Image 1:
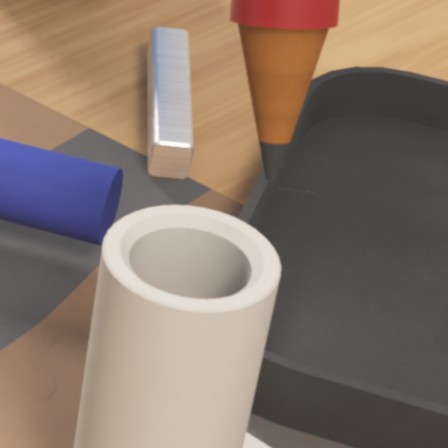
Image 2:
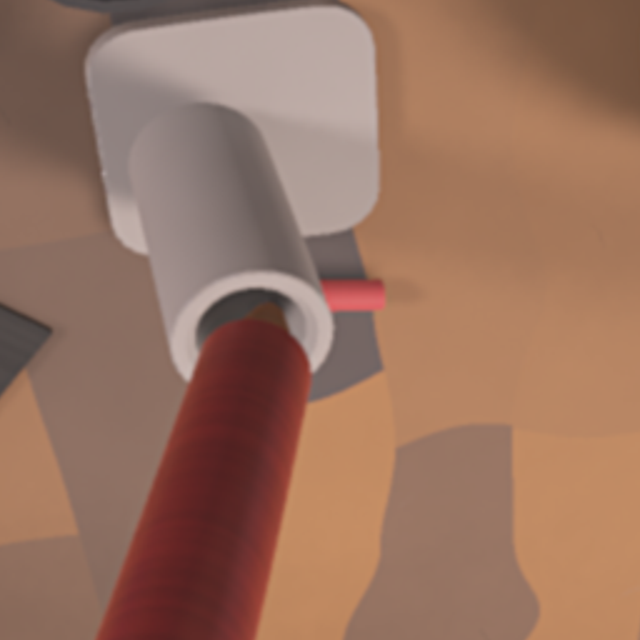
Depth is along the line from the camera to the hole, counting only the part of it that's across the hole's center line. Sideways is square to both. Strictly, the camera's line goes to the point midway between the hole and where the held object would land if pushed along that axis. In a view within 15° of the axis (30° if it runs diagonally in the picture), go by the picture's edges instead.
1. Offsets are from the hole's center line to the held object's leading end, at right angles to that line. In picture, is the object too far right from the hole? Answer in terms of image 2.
Yes
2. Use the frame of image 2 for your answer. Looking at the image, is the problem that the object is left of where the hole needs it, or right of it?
It's right of it.
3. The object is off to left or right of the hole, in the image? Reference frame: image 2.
Right
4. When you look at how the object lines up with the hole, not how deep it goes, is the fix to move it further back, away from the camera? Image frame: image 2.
Yes
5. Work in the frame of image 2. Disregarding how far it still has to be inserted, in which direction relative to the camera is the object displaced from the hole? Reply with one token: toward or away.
toward
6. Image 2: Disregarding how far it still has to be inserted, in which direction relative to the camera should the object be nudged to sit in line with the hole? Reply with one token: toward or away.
away
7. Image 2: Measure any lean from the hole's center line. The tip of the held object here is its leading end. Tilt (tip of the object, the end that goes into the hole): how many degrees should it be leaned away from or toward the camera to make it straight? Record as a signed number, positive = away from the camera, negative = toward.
-17°
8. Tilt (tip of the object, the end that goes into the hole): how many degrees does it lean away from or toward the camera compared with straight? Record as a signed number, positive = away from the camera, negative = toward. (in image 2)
17°
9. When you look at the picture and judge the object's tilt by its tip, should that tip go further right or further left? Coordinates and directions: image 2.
The tip should go further left.
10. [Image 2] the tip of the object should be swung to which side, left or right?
left
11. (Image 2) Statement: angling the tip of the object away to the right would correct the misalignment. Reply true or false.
false
